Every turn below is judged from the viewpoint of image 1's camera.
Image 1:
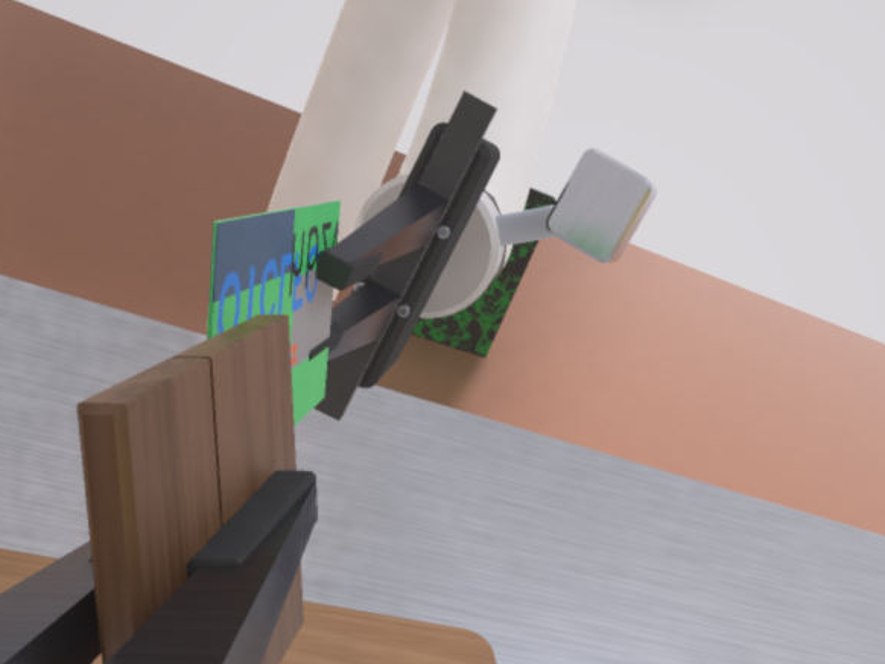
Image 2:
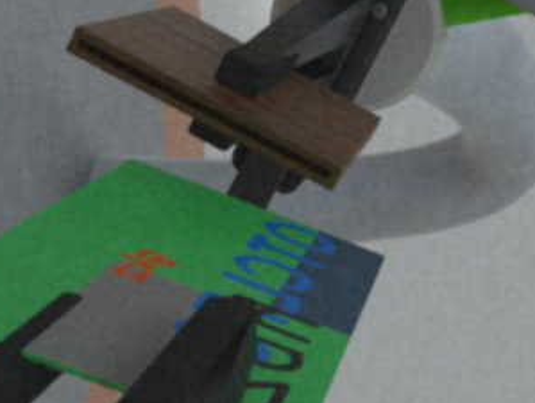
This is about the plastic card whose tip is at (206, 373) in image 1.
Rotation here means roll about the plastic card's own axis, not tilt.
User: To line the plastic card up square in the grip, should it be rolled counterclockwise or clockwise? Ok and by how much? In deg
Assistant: Clockwise, 20 degrees

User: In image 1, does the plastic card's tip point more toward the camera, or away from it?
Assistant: Toward
